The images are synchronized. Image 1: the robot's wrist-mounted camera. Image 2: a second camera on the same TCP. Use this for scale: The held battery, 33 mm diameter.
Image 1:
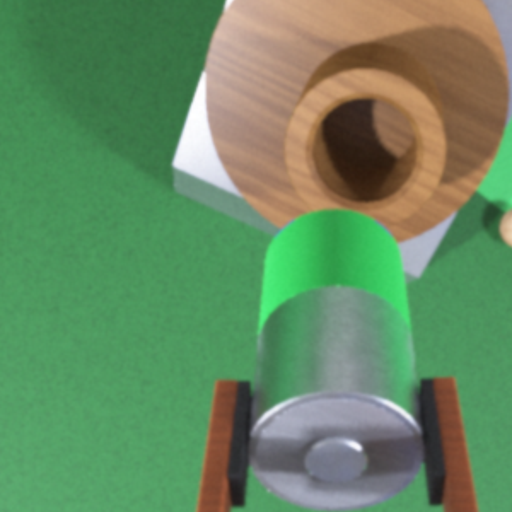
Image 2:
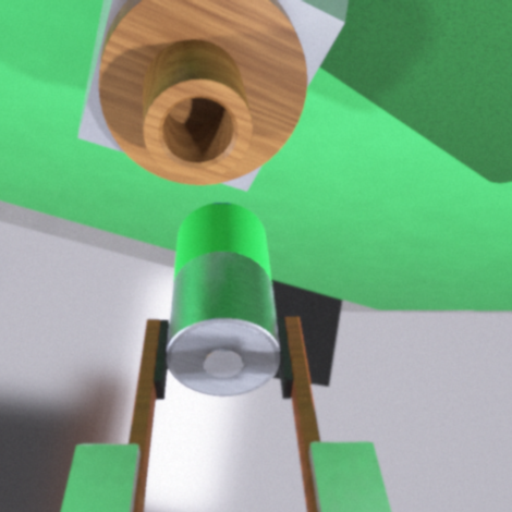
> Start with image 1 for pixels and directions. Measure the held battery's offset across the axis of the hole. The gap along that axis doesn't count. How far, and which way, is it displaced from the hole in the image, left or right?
2.7 mm left

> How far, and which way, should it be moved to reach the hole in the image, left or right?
2.7 mm right

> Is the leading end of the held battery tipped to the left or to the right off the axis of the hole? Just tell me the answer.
Left

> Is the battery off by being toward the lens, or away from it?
Away from the lens, 3.9 mm.

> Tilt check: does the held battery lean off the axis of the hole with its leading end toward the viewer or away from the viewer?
Toward

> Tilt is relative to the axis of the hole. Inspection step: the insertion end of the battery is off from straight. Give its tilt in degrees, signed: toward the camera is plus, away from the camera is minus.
8°
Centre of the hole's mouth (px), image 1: [364, 154]
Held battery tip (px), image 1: [333, 268]
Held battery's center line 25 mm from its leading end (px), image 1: [334, 333]
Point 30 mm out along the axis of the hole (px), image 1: [358, 186]
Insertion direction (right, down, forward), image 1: [0.09, -0.56, 0.82]
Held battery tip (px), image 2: [221, 241]
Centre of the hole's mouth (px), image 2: [198, 134]
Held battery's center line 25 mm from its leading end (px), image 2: [222, 283]
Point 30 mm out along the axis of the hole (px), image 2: [203, 172]
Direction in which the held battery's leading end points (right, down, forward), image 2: [0.00, -0.69, 0.72]
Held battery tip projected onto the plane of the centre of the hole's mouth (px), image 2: [205, 127]
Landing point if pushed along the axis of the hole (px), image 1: [353, 164]

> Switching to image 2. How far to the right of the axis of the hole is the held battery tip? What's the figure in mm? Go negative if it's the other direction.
3.6

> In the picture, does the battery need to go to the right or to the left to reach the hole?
It needs to go to the left.

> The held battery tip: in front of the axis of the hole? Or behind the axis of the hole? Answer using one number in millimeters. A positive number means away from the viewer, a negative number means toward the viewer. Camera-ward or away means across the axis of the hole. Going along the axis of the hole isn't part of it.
-3.1

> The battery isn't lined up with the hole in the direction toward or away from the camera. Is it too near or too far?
Too near
